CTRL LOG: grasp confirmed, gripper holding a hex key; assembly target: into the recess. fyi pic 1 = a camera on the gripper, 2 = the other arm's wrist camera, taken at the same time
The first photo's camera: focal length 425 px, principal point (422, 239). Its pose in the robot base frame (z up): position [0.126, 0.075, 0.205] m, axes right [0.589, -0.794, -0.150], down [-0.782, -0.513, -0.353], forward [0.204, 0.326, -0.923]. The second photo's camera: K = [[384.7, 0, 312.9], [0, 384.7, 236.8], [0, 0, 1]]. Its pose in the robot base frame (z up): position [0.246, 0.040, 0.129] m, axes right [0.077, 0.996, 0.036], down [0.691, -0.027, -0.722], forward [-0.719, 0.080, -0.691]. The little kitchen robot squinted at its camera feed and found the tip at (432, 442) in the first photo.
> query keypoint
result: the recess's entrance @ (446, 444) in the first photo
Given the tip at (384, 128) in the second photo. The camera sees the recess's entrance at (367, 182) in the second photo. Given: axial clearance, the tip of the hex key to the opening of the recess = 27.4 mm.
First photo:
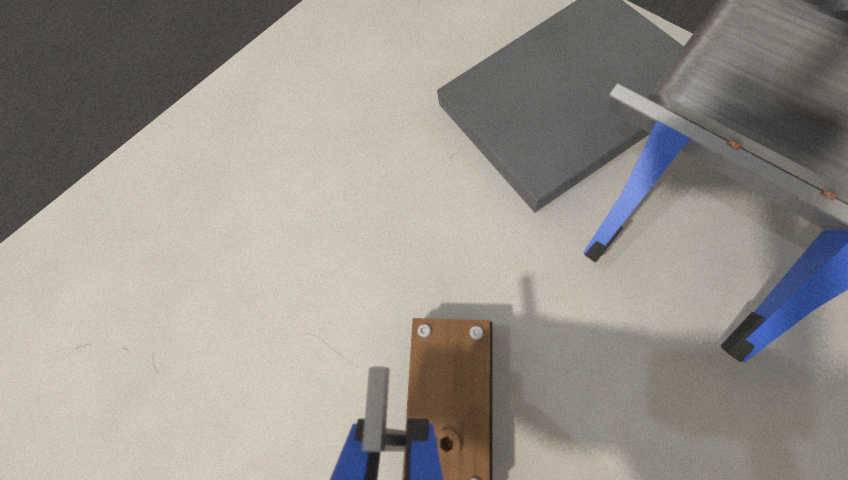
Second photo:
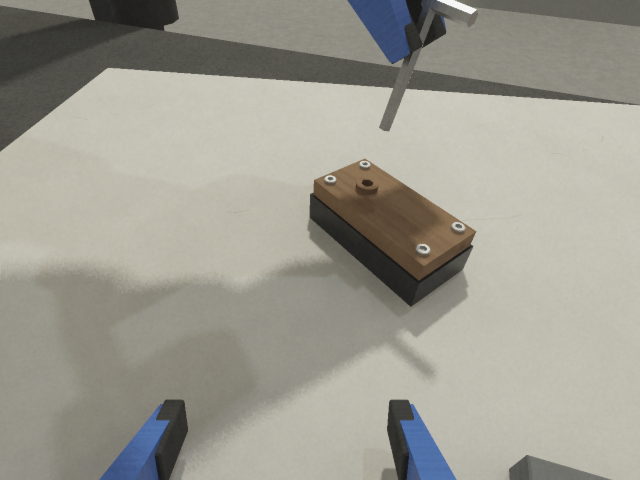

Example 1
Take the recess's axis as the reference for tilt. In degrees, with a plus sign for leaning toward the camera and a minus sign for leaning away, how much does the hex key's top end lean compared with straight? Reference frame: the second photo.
-4.5°

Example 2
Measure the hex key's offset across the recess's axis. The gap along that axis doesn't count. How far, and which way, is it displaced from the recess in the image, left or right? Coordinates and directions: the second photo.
3.3 mm right

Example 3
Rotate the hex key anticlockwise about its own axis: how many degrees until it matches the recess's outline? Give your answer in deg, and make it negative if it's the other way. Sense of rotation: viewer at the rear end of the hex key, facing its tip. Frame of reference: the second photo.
-2.9

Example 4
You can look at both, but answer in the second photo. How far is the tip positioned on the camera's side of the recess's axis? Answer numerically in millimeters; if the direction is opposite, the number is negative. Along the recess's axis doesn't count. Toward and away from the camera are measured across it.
0.0
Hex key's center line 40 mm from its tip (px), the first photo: (384, 439)
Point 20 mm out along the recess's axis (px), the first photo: (441, 449)
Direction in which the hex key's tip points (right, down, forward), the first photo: [0.31, 0.43, 0.85]
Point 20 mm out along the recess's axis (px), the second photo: (373, 143)
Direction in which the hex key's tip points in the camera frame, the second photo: [-0.22, 0.73, 0.64]
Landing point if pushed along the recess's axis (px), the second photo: (374, 183)
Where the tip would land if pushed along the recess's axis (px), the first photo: (441, 436)
